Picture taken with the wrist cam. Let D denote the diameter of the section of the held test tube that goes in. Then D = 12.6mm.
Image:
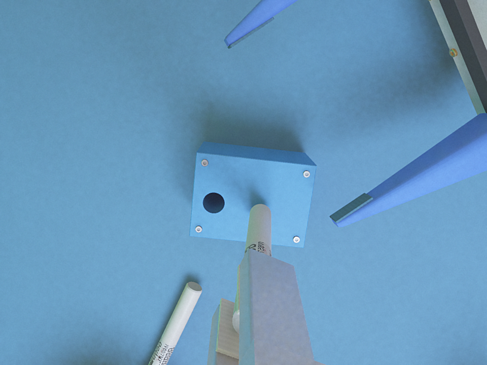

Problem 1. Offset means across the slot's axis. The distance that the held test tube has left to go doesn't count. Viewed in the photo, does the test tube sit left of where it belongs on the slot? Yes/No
No

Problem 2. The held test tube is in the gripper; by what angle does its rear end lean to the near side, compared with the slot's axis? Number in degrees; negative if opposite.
-5

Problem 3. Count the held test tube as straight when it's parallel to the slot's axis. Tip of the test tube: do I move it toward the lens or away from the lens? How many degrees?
Away from the lens, 5°

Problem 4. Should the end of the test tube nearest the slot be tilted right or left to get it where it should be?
left

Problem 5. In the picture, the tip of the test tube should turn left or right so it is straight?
left

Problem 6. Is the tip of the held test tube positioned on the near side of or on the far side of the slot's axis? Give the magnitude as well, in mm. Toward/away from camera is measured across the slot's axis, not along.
3.5 mm to the far side

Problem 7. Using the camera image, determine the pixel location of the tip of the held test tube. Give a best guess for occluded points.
[260, 213]

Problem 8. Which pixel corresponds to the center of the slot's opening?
[213, 203]

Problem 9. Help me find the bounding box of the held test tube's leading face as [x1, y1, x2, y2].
[250, 204, 270, 222]

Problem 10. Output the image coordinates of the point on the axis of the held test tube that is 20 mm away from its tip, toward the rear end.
[259, 227]

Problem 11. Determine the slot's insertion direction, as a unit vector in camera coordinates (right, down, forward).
[0.00, -0.24, 0.97]

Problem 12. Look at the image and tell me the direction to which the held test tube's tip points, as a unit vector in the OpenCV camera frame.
[0.06, -0.31, 0.95]

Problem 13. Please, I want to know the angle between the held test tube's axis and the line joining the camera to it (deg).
23

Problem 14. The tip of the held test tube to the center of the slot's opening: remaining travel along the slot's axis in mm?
5.2 mm

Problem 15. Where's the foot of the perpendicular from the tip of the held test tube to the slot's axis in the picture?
[213, 205]

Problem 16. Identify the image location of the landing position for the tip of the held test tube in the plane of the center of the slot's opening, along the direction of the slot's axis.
[260, 210]

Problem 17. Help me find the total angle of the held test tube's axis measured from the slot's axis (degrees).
6
